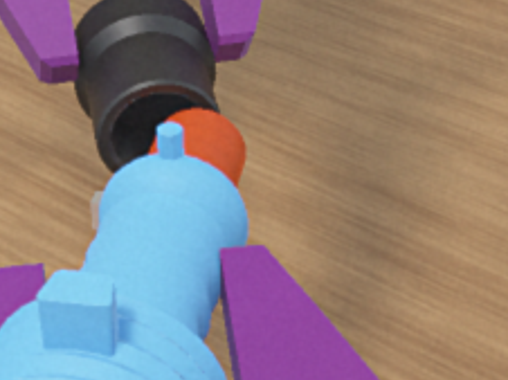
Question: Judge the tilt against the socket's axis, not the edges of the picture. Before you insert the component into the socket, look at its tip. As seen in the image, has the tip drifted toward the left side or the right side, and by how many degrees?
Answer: The right side, 20 degrees
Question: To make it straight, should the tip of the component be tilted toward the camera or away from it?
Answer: The tip should be tilted 7° toward the camera.
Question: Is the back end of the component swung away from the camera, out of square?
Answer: No
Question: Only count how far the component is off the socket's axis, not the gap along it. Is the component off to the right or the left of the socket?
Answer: It's off to the right.
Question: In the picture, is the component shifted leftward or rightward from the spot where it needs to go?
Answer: It's shifted rightward.
